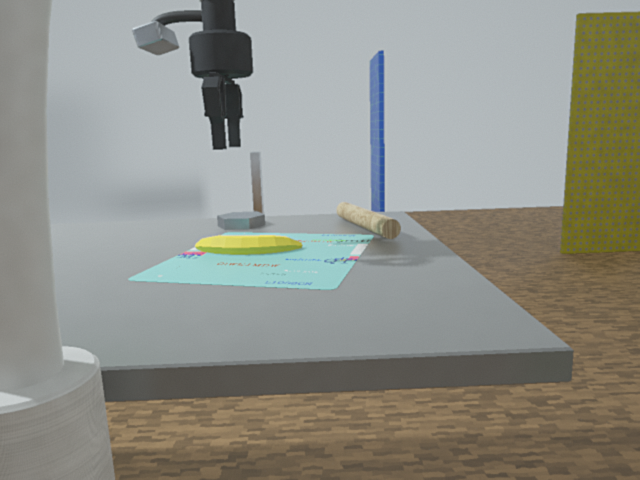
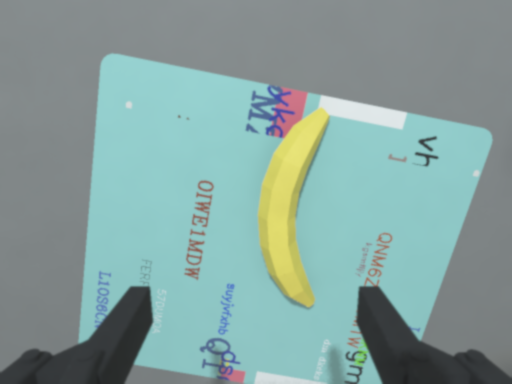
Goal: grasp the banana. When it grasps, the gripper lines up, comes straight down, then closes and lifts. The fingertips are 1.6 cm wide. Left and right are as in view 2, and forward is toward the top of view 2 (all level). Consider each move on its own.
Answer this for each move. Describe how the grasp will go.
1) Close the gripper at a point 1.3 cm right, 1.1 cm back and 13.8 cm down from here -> It's held firmly, and lifts cleanly.
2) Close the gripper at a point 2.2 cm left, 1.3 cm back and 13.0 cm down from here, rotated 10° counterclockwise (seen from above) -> A finger hits the banana on the way in.
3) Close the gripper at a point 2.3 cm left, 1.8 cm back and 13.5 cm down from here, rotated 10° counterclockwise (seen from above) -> A finger hits the banana on the way in.
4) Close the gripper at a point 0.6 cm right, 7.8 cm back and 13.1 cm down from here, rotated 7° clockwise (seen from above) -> It slips out of the fingers as they lift.
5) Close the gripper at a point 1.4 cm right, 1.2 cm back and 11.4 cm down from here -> The fingers miss it, and close on air.
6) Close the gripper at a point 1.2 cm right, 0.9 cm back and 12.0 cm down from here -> The fingers miss it, and close on air.
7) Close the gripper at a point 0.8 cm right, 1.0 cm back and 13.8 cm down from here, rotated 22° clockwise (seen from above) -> It's held firmly, and lifts cleanly.
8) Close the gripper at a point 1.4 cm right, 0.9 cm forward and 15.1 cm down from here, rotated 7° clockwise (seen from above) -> A finger hits the table on the way in.
